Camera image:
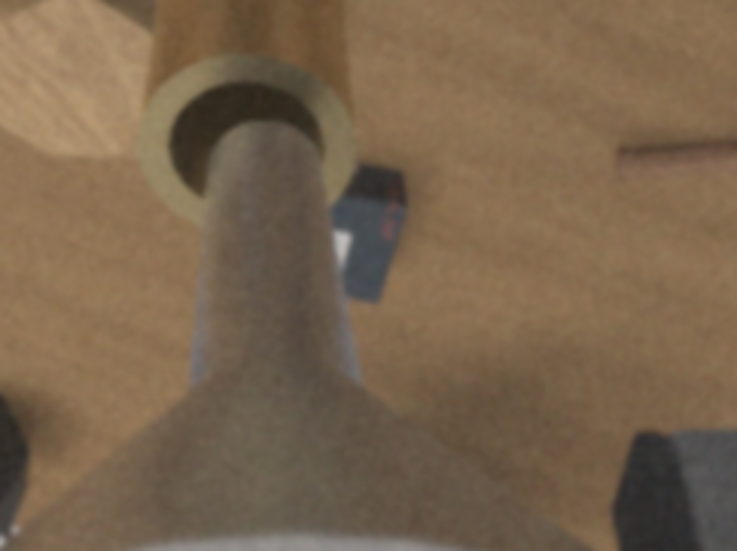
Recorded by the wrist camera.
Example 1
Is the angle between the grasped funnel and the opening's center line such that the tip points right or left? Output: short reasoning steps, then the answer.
Tip at (264, 169)
30 mm back along its center line: (275, 400)
If it were straight, that would be at (261, 406)
The difference has a component of 13.3 px right
At about 12.86 px/mm, that's 13.3 / 12.86 = 1.0 mm
Its tail end leans asin(1.0 / 30) = 2° that way, so its tip points left
Final answer: Left
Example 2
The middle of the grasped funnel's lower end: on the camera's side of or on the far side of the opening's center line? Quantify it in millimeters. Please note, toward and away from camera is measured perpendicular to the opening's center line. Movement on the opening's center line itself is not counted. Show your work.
Tip at (264, 169), opening at (246, 148)
Gap along the axis ≈ 5.8 mm
Pushed straight in, it lands at (265, 134)
Its miss has a component of 14.4 px towards the camera
Scale that way ≈ 8.1 px/mm
Offset = 14.4 / 8.1 = 1.8 mm
Final answer: Camera's side, 1.8 mm
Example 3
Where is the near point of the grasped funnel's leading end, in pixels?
(266, 121)
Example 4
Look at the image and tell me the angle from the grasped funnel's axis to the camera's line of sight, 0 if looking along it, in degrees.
36°
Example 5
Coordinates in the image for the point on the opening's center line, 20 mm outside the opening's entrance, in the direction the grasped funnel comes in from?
(241, 282)
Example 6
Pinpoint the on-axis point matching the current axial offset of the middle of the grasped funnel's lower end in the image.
(245, 183)
